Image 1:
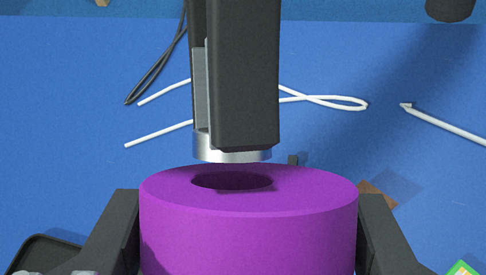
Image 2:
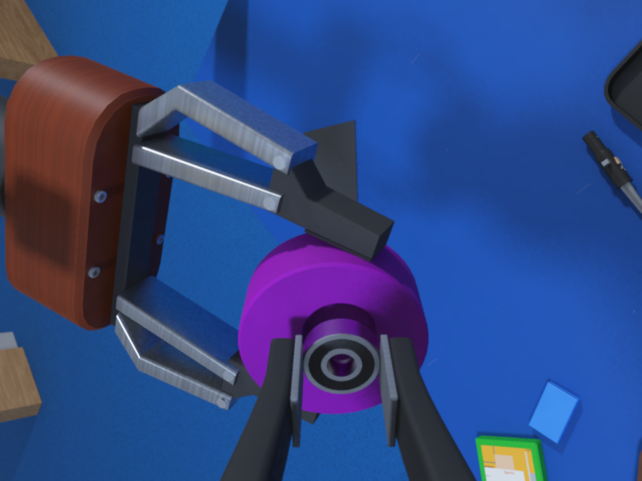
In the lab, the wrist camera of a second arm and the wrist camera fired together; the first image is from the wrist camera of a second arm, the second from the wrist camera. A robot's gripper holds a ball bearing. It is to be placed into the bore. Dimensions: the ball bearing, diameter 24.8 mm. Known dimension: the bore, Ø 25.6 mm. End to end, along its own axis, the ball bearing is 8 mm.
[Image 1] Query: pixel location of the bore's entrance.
(231, 179)
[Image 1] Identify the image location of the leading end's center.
(232, 155)
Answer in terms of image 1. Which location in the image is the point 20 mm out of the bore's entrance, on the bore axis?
(232, 115)
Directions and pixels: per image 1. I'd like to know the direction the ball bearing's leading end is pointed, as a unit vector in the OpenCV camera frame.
[-0.02, 0.99, 0.12]
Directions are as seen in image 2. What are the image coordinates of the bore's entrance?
(340, 334)
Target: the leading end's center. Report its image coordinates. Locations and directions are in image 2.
(340, 349)
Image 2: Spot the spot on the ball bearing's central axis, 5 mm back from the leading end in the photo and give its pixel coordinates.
(341, 359)
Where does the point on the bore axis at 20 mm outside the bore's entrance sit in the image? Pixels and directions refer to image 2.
(341, 374)
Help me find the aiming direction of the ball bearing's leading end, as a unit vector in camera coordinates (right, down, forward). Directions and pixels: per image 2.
[0.01, -0.47, 0.88]
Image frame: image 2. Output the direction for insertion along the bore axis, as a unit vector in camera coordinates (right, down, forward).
[0.01, -0.47, 0.88]
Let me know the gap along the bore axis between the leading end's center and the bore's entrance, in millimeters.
8 mm
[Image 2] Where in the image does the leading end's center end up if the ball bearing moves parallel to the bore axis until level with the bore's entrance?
(340, 334)
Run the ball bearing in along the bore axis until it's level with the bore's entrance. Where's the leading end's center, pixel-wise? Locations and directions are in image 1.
(231, 179)
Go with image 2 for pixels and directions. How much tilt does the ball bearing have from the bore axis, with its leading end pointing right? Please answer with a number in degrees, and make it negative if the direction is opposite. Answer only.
0
